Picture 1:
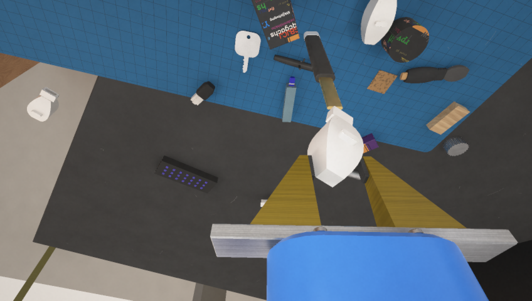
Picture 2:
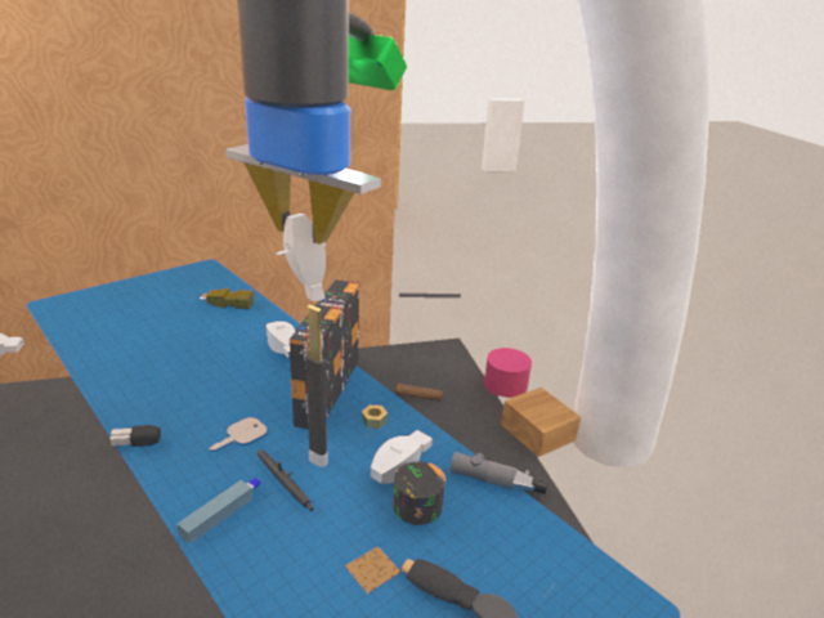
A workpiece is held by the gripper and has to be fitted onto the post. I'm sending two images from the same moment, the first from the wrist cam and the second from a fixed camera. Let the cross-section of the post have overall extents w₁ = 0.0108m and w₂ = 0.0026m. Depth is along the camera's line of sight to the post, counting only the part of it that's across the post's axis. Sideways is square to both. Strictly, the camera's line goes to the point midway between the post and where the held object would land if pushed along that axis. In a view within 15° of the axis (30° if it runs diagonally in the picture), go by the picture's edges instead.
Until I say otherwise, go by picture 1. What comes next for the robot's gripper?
Swing the workpiece's tail end 14.6° right and 9.2° away from the camera, pivoting on its leading end. Turn it 25.3° counterclockwise, as seen from its tail end. Move the workpiece 0.2 cm left and 0.1 cm toward the camera. Then push it straight on.
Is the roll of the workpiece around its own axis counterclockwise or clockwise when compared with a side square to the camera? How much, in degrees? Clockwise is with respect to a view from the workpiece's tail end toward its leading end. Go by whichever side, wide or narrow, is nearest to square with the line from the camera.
clockwise, 30.4°
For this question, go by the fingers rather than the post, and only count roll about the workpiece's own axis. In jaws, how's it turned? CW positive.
+25.8°
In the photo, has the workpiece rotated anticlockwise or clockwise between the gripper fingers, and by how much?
It has rotated 25.8° clockwise between the fingers.
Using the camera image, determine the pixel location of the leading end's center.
(340, 115)
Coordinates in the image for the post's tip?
(334, 108)
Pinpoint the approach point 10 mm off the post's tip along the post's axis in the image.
(337, 116)
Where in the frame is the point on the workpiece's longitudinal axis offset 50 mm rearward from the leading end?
(331, 167)
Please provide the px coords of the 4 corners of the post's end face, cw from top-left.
(327, 106), (343, 106), (342, 109), (326, 109)
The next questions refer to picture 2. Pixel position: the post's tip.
(314, 308)
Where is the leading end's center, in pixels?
(315, 298)
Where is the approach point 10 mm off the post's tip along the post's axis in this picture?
(313, 295)
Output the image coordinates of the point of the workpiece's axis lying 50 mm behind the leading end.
(298, 227)
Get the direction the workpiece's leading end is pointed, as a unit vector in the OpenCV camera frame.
[0.18, 0.94, 0.29]
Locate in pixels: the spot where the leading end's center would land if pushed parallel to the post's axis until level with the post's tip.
(316, 309)
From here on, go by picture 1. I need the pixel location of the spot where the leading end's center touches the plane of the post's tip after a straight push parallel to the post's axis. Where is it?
(337, 108)
